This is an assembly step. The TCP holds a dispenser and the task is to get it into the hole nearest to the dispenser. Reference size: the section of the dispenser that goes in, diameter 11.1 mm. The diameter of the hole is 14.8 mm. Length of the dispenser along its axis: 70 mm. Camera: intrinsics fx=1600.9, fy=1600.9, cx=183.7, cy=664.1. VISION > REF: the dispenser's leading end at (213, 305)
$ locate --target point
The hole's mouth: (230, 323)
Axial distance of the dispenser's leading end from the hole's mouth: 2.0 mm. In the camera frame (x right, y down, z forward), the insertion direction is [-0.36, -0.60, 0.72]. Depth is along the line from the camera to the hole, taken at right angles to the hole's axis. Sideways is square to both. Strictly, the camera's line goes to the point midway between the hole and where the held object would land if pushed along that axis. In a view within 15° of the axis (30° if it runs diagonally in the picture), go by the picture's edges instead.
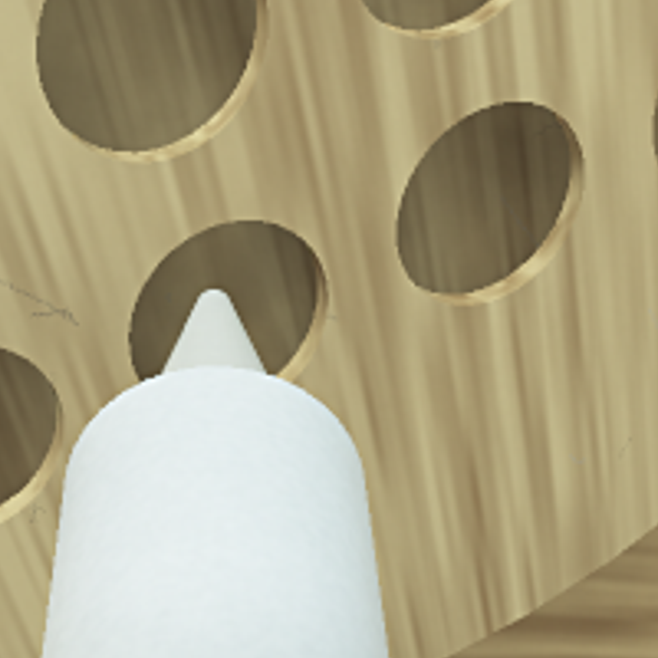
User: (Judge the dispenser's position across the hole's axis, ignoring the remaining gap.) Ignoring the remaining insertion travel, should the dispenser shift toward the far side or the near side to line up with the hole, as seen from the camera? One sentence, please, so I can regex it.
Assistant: It should shift toward the far side.
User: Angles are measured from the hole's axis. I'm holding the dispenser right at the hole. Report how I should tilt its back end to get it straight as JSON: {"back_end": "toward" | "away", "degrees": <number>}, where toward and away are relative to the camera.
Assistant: {"back_end": "away", "degrees": 13.6}
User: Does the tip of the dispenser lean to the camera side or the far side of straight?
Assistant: It leans to the far side, by 13.6°.
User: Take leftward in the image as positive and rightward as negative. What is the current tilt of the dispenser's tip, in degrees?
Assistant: -17.0°
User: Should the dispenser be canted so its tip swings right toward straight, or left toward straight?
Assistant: Left
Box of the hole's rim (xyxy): [129, 220, 328, 418]
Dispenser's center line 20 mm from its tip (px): (214, 467)
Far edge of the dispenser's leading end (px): (223, 317)
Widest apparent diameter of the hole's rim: 218 px
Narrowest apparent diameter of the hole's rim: 177 px
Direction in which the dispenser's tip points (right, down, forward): [0.01, -0.63, 0.77]
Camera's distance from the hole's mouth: 11.2 cm
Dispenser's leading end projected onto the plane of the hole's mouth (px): (202, 292)
